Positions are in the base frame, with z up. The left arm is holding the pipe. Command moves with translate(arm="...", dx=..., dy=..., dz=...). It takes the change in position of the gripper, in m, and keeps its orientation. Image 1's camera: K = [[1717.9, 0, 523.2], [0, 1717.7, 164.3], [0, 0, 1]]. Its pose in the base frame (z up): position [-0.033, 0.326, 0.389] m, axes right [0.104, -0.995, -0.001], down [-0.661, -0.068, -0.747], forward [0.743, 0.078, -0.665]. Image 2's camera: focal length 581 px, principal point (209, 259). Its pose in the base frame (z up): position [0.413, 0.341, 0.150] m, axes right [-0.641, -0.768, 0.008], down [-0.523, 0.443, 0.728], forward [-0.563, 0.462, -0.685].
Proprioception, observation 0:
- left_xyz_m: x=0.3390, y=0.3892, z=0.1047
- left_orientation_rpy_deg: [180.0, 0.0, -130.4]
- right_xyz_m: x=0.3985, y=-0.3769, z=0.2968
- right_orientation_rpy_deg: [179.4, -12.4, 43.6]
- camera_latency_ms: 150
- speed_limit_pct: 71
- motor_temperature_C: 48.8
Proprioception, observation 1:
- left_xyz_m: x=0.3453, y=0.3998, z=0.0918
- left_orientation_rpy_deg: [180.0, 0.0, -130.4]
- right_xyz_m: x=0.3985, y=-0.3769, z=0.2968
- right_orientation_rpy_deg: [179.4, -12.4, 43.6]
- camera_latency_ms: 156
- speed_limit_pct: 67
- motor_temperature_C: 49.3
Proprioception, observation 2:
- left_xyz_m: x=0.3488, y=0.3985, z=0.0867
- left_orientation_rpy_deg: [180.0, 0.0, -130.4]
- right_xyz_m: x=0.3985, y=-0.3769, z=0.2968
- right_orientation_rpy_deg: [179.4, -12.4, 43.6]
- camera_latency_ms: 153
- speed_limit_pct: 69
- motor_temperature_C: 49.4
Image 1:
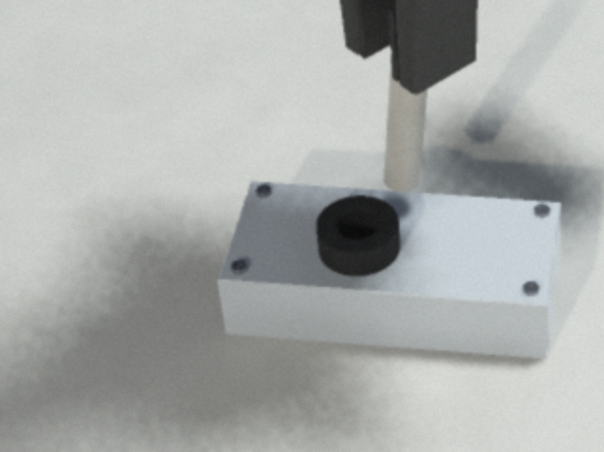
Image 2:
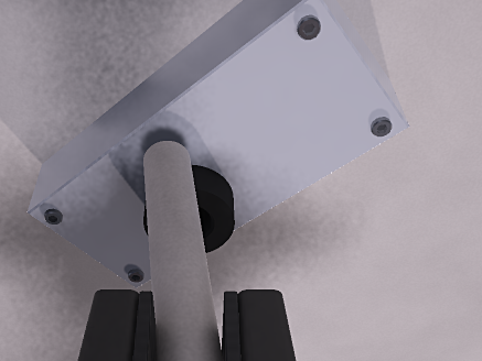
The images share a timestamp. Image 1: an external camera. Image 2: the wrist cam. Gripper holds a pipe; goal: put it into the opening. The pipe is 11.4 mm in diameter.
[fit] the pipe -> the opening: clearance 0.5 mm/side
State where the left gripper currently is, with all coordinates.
x=0.3488, y=0.3985, z=0.0867

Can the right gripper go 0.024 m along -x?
translate(arm="right", dx=-0.0240, dy=0.0000, dz=0.0000)

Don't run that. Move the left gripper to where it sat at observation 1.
translate(arm="left", dx=-0.0035, dy=0.0013, dz=0.0051)

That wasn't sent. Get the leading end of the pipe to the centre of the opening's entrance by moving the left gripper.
translate(arm="left", dx=-0.0201, dy=0.0104, dz=-0.0008)
